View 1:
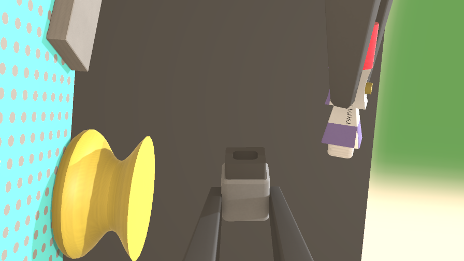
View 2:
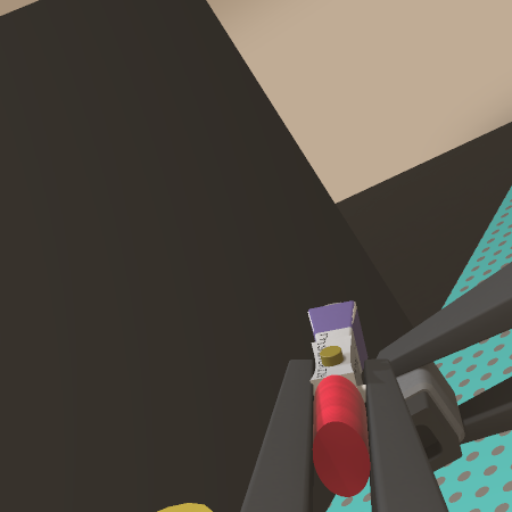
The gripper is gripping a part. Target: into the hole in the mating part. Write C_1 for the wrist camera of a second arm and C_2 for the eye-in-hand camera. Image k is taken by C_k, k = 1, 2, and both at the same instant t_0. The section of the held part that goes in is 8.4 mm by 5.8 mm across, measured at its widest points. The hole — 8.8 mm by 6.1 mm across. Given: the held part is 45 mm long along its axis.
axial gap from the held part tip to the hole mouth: 0.9 mm
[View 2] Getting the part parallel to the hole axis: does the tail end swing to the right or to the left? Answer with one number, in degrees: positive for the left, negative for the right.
0
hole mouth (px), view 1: x=245, y=155
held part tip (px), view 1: x=340, y=153
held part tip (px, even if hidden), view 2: x=337, y=322
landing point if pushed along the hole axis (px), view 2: x=337, y=320
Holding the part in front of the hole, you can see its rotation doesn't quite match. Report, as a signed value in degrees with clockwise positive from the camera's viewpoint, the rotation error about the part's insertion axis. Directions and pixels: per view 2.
+21 degrees
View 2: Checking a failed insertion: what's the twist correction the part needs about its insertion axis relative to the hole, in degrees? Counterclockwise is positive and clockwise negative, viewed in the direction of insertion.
21°
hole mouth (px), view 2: x=422, y=444
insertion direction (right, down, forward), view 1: [0.01, 0.89, 0.46]
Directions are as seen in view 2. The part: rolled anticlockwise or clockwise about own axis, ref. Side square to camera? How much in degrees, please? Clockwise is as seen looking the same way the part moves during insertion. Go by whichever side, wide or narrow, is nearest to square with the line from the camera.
anticlockwise, 11°
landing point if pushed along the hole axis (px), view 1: x=339, y=155
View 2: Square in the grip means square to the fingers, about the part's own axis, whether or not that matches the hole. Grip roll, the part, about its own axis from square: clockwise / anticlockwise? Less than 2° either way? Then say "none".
anticlockwise
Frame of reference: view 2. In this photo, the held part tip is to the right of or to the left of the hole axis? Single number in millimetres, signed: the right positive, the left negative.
-13.9
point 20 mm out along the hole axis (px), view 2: x=433, y=507
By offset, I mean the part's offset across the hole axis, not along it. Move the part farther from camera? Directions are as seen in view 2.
Yes
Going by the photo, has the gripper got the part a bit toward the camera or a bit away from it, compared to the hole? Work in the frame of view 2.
A bit toward the camera, 29.5 mm.
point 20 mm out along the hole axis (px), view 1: x=245, y=102
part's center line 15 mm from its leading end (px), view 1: x=344, y=113
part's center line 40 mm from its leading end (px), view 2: x=340, y=441
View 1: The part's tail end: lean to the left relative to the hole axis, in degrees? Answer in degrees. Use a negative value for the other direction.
0
